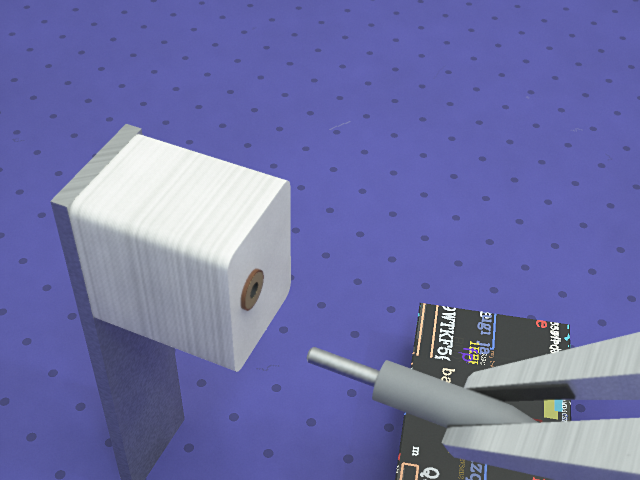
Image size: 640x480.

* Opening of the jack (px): (254, 290)
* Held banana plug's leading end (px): (309, 353)
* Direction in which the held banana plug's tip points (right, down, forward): [-0.91, -0.30, 0.27]
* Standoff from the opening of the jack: 24.7 mm
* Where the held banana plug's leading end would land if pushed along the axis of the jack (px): (216, 319)
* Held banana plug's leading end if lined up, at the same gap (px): (340, 320)

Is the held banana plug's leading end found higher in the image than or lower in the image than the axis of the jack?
Lower

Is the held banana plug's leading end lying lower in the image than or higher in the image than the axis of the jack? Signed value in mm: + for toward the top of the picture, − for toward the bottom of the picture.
-10.2

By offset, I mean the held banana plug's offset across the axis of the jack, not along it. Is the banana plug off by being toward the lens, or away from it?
Toward the lens, 18.6 mm.

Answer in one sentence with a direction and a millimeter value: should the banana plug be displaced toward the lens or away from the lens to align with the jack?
It should be displaced 18.6 mm away from the lens.
